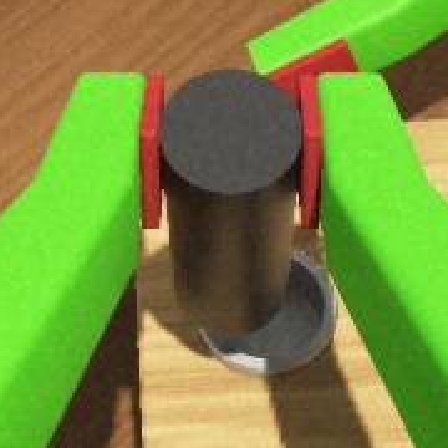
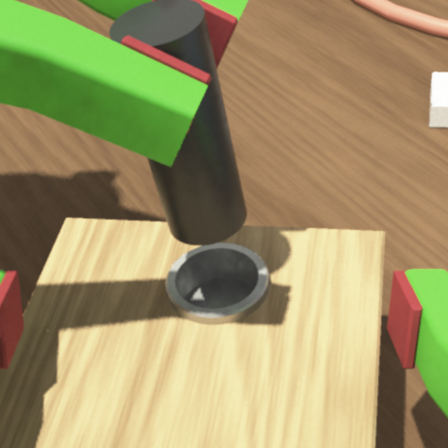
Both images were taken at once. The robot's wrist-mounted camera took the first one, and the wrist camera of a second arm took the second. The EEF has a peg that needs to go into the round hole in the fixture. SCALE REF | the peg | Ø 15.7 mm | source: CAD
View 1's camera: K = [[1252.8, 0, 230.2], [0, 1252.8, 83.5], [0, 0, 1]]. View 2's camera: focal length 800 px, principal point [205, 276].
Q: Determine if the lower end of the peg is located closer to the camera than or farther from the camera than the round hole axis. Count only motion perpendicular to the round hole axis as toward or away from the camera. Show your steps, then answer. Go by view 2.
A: View 2: lower end at [207, 218], round hole at [216, 277]
View 1: lower end at [230, 281], round hole at [266, 304]
Let g be the gap along the axis, d the offset away from view 2's camera, and s the offset to the right in view 2
s ≈ -0.1 mm
In view 2 it looks 11.7 mm out along the axis: 0.7 g + 0.71 d = 11.7
In view 1 it looks -5.1 mm across the axis (right is positive): -0.91 d - 0.41 s = -5.1
Solving: g = 11.0 mm, d = 5.6 mm
=> Farther
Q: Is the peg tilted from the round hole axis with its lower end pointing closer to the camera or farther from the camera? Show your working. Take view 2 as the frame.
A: Lower end at [207, 218]
30 mm back along its center line: [173, 86]
If it were straight, that would be at [188, 86]
The difference has a component of 2.9 px farther from the camera
At about 3.18 px/mm, that's 2.9 / 3.18 = 0.9 mm
Its rear end leans asin(0.9 / 30) = 2° that way, so its lower end points closer to the camera
=> Closer
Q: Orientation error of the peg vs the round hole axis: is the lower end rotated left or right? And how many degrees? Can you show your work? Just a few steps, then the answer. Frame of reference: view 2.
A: Lower end at [207, 218]
30 mm back along its center line: [173, 86]
If it were straight, that would be at [188, 86]
The difference has a component of 14.7 px left
At about 5.87 px/mm, that's 14.7 / 5.87 = 2.5 mm
Its rear end leans asin(2.5 / 30) = 5° that way, so its lower end points right
=> 5° right
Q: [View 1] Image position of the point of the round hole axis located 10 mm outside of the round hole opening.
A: [268, 271]
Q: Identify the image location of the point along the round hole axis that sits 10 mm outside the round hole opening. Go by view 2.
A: [211, 241]
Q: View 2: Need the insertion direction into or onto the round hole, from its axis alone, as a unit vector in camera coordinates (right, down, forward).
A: [0.11, 0.69, 0.71]
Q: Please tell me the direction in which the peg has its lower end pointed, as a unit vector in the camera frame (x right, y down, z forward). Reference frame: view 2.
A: [0.20, 0.70, 0.68]
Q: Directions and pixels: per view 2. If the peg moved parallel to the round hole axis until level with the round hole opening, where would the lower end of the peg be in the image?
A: [213, 258]
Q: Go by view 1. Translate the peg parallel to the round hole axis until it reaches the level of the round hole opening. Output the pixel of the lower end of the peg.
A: [230, 317]
